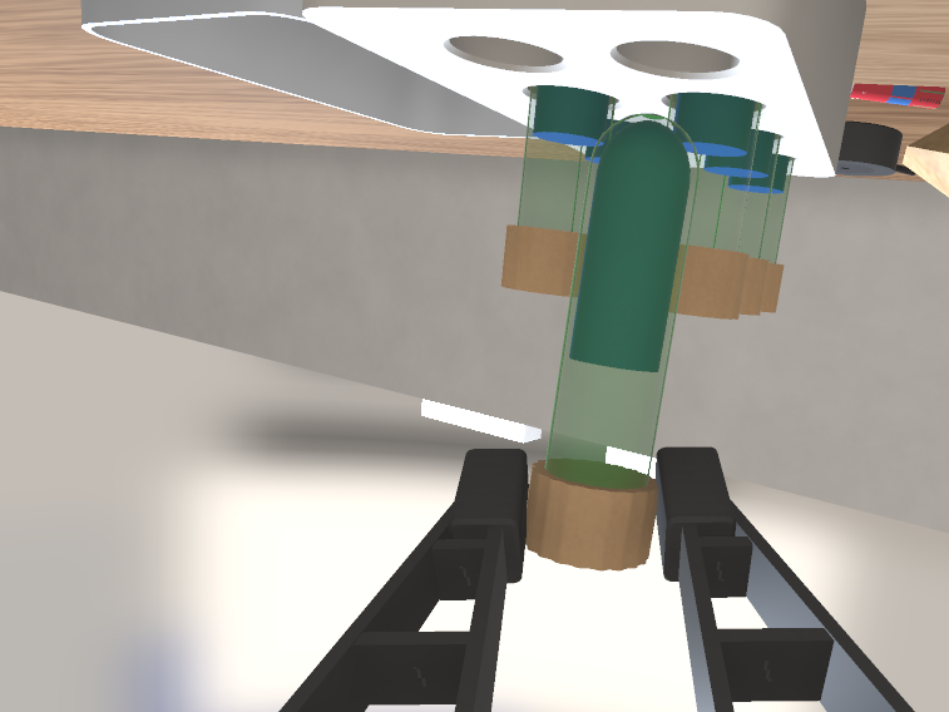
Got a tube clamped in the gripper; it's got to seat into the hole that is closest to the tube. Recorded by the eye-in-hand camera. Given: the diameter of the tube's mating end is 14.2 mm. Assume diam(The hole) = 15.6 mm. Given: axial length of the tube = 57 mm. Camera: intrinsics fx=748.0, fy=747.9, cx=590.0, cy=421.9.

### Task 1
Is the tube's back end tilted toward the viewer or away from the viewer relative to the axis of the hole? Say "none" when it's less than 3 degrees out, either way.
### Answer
Toward
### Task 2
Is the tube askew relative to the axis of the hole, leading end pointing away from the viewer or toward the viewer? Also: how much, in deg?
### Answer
Away, 4 degrees
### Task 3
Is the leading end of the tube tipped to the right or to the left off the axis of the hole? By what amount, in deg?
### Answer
Right, 1 degree
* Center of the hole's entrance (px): (676, 61)
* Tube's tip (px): (652, 116)
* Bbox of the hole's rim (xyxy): [615, 42, 738, 78]
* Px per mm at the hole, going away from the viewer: 2.1
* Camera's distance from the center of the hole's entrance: 10.5 cm
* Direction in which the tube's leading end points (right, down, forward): [0.15, -0.98, -0.15]
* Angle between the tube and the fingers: 68 degrees
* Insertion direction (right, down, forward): [0.12, -0.97, -0.21]
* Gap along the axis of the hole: 7.0 mm
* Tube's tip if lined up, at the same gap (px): (668, 120)
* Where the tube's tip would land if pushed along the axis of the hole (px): (660, 57)
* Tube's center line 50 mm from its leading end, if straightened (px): (602, 491)
